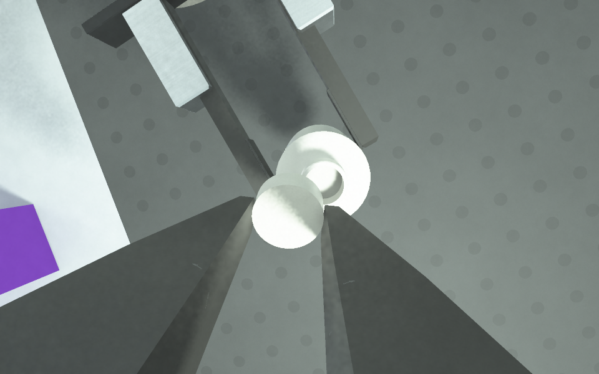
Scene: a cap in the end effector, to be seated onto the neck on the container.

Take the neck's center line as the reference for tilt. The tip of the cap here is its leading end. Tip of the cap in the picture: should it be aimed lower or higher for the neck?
lower
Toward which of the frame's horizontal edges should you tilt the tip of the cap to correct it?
Toward the bottom edge
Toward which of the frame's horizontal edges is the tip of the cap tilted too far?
Toward the top edge
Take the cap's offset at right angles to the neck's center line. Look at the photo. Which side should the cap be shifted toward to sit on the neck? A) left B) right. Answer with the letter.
B
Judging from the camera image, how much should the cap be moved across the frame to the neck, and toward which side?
13.6 mm toward the right
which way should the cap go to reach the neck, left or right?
right
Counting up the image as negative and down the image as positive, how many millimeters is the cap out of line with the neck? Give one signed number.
+2.8 mm
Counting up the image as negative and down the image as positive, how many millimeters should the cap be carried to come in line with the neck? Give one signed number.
-2.8 mm
